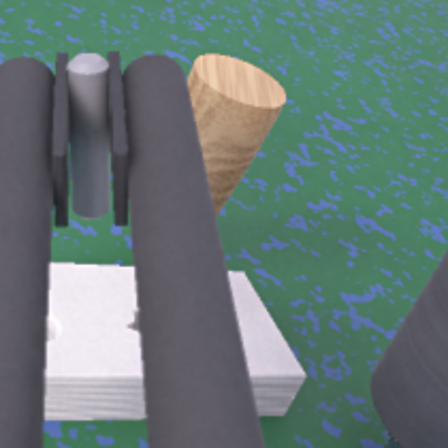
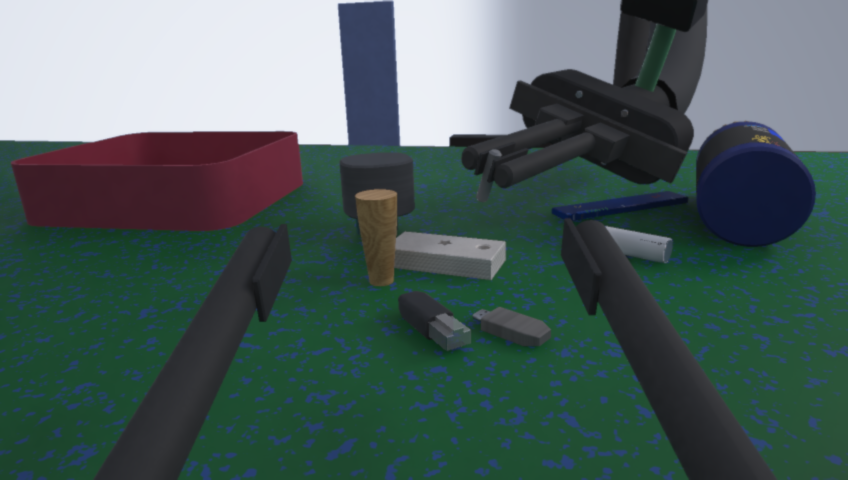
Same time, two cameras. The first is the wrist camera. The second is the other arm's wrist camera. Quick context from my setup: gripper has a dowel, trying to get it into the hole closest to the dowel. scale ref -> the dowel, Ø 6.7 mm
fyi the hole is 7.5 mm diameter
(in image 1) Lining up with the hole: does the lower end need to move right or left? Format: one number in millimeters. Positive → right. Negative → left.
-1.3
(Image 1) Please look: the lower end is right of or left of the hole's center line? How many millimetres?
right, 1.3 mm
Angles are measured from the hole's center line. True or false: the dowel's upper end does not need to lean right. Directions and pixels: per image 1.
false
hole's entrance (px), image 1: (39, 324)
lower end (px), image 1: (91, 212)
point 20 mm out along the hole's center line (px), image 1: (71, 242)
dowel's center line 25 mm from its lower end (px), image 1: (88, 84)
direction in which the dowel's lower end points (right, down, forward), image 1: [0.02, 0.89, 0.45]
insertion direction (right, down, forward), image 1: [-0.31, 0.84, 0.45]
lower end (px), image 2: (481, 200)
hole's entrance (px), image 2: (483, 246)
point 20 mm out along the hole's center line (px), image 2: (483, 212)
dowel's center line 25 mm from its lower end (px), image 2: (493, 159)
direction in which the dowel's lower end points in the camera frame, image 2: [-0.20, 0.82, 0.53]
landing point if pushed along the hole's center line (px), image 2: (481, 246)
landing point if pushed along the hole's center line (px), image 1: (45, 325)
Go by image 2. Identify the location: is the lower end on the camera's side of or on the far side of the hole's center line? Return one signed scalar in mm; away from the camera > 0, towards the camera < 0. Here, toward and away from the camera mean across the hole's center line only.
0.6
